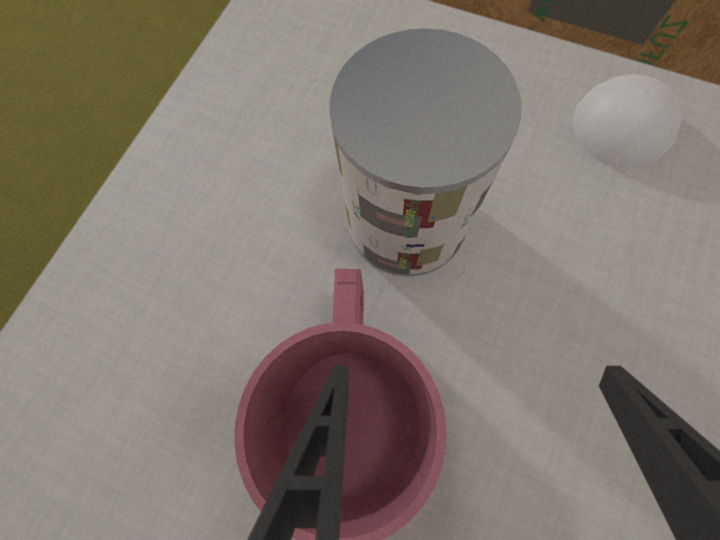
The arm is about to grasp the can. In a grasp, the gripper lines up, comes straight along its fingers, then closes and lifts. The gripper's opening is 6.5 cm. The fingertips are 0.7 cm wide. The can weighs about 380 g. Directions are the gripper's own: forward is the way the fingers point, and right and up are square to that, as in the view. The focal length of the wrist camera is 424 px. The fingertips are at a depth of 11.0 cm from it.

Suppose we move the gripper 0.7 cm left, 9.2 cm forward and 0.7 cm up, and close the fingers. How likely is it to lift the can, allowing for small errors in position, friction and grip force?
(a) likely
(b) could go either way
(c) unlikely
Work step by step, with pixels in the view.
Open fingertips: (343, 208) and (493, 206)
Their height above the table: 7.9 cm
Way in: clear.
The fingers overlap it by 1.2 cm from their tips.
They meet a corner or a slope.
That's too steep for friction to hold.
Answer: c

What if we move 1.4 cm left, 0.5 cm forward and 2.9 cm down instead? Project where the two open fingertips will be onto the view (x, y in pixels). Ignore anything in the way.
(309, 428) and (523, 430)

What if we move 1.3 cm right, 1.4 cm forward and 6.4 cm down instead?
(394, 472) and (574, 474)

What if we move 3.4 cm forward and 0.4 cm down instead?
(354, 309) and (552, 309)

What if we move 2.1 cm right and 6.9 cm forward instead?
(410, 246) and (577, 244)

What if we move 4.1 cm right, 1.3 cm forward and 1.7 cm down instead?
(486, 384) and (707, 385)

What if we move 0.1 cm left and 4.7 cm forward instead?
(354, 276) and (539, 275)

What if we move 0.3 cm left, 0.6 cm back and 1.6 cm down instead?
(338, 436) and (584, 438)
